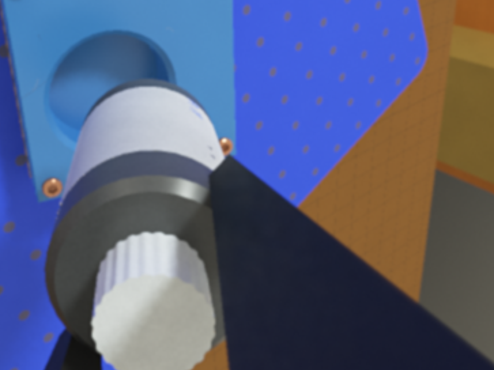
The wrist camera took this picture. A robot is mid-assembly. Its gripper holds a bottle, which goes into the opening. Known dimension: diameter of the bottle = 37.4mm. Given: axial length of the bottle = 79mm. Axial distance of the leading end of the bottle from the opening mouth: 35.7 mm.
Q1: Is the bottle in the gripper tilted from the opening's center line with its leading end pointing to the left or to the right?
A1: right
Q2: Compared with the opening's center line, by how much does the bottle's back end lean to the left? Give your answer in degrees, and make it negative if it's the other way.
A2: +17
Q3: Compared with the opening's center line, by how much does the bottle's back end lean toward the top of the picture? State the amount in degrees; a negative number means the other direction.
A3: +7
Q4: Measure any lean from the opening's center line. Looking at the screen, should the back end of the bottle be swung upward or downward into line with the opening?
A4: downward
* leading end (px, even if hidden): (147, 141)
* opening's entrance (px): (112, 95)
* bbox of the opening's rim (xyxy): [49, 36, 171, 151]
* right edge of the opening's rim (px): (171, 88)
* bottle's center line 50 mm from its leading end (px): (150, 232)
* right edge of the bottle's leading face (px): (206, 139)
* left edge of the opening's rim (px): (49, 103)
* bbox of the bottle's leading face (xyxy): [87, 84, 206, 196]
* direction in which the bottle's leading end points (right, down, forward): [-0.01, -0.24, 0.97]
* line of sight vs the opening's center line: 27 degrees
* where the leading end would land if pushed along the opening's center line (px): (114, 93)
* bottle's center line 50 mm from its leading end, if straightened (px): (221, 251)
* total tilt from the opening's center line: 19 degrees
